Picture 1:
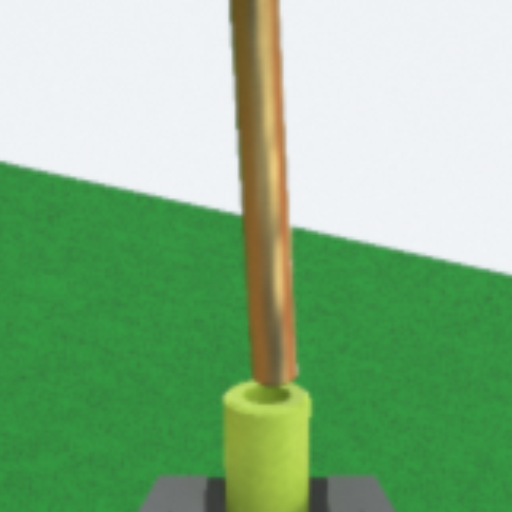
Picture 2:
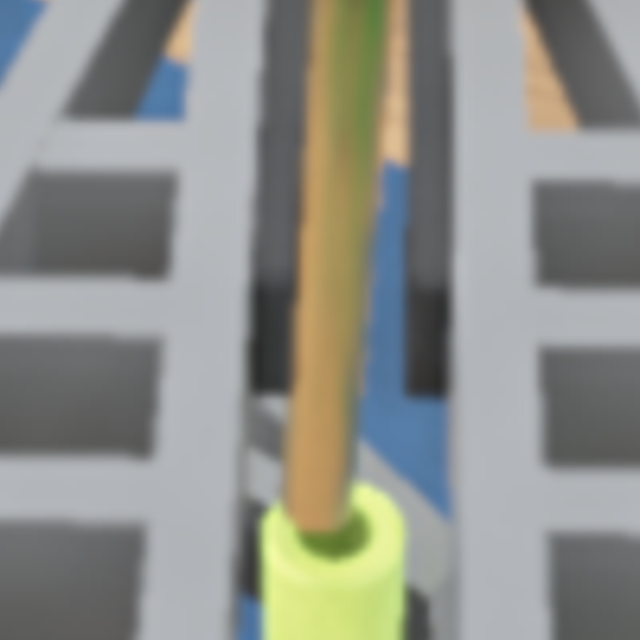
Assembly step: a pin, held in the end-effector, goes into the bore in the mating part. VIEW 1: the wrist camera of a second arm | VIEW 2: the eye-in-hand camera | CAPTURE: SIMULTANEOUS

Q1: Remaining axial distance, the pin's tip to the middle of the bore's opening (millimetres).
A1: 1.8 mm
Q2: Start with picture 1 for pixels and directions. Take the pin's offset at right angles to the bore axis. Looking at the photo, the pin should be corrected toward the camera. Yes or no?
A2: No
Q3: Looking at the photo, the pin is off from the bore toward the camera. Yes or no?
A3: Yes
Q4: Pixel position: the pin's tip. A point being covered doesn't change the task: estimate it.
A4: (274, 380)
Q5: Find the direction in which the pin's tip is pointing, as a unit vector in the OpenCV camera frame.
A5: [0.05, 0.88, 0.47]
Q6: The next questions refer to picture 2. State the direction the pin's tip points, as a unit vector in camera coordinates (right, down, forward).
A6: [-0.05, 0.77, 0.63]
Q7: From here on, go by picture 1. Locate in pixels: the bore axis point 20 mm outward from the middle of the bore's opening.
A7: (266, 188)
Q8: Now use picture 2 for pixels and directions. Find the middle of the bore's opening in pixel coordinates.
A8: (334, 529)
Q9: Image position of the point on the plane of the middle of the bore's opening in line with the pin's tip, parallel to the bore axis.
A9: (315, 529)
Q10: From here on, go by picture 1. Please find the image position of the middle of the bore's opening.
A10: (266, 394)
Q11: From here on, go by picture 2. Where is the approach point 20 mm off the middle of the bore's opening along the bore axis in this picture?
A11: (338, 291)
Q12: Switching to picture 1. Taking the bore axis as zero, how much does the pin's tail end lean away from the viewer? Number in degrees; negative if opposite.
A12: +1
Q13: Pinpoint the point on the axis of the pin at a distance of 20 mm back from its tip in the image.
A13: (263, 170)
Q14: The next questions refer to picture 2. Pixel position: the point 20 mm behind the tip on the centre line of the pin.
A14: (334, 258)
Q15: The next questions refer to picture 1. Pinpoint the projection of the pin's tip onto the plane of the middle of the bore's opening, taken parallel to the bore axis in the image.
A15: (274, 398)
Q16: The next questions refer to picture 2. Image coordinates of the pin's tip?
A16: (316, 508)
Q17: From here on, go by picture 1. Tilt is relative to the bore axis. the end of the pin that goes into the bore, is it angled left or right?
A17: right
